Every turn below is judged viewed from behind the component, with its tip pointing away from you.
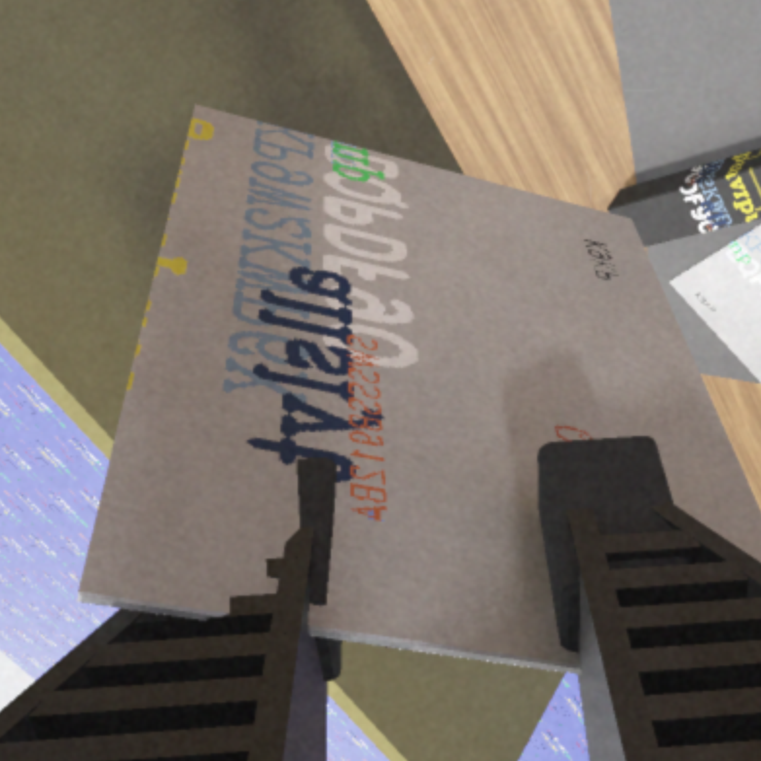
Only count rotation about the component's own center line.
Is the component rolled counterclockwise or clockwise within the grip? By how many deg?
Clockwise, 19°
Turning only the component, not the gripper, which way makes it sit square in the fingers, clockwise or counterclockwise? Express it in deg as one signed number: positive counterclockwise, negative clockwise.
+19
